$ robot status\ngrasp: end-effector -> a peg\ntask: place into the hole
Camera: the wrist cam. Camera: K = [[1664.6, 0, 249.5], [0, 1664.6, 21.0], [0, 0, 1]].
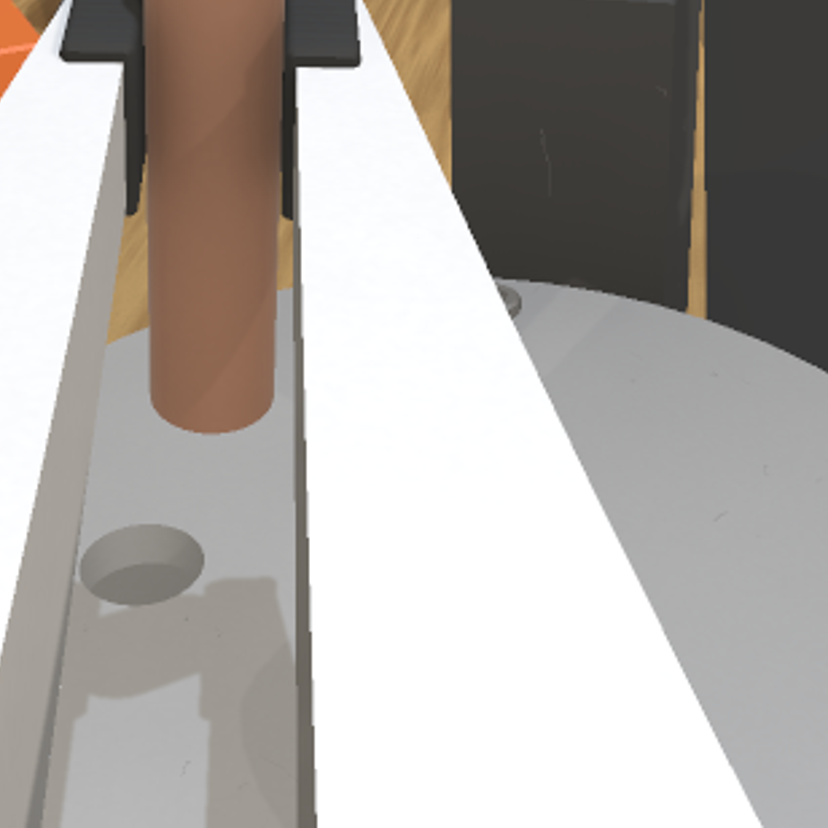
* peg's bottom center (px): [212, 392]
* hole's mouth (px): [141, 563]
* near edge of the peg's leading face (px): [216, 433]
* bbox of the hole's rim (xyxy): [79, 524, 203, 605]
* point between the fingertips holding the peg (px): [217, 30]
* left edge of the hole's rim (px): [79, 569]
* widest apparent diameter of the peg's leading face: 124 px
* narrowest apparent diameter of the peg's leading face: 80 px
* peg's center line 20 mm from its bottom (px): [213, 185]
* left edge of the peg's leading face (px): [149, 395]
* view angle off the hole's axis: 52.3 degrees
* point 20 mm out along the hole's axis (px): [125, 380]
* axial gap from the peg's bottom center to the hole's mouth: 25.8 mm
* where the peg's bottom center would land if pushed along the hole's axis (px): [229, 646]
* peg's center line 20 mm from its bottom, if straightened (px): [197, 171]

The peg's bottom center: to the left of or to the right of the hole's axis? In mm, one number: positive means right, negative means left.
+7.3

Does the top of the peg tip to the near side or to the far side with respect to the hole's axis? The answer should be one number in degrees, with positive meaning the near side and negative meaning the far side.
+7.0

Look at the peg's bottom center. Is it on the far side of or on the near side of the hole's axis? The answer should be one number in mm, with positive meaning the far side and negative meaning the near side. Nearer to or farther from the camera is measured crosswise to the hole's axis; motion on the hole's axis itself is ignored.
-12.5

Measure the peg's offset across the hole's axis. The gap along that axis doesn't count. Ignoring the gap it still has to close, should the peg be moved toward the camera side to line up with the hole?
No
